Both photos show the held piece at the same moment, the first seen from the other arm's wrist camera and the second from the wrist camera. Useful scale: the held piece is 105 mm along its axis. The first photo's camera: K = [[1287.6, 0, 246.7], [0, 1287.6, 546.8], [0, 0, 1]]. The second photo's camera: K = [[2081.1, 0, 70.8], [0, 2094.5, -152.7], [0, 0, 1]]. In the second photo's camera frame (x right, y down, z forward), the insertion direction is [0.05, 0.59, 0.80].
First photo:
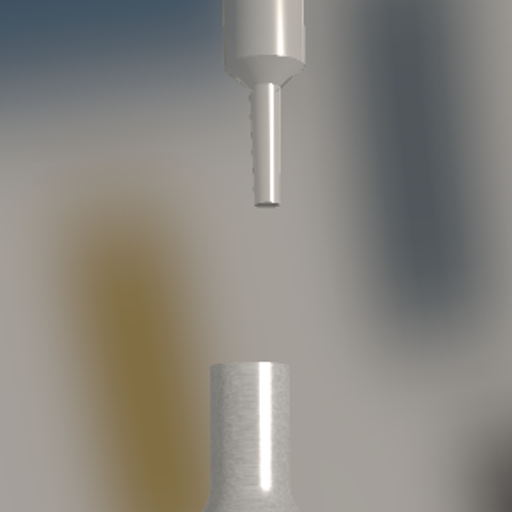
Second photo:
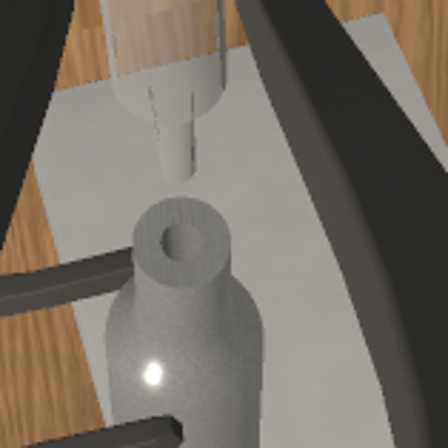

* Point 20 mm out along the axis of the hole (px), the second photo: (179, 163)
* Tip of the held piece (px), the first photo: (267, 205)
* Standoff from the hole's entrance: 24 mm
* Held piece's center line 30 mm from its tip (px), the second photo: (164, 22)
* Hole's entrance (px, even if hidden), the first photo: (249, 366)
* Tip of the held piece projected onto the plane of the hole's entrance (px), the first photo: (268, 366)
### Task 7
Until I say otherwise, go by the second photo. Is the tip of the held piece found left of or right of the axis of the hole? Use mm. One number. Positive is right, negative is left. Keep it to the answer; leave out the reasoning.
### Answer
0
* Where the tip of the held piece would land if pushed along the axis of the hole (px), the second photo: (180, 263)
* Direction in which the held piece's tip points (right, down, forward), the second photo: [0.09, 0.60, 0.79]
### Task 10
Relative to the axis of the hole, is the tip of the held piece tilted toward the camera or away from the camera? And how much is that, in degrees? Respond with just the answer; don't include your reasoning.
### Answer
Toward, 1°
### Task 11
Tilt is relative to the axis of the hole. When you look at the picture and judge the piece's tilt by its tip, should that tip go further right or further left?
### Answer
The tip should go further left.
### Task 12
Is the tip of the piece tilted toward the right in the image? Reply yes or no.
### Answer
yes
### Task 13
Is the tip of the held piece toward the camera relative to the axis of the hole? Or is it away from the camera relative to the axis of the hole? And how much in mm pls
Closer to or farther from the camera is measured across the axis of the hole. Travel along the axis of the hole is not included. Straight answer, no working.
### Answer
Toward, 3 mm
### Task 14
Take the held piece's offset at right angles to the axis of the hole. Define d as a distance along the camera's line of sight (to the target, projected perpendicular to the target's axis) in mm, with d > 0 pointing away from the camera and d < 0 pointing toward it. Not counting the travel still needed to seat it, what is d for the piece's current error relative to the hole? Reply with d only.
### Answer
-3
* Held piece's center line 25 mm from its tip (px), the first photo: (263, 34)
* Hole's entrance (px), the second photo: (181, 241)
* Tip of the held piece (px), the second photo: (178, 168)
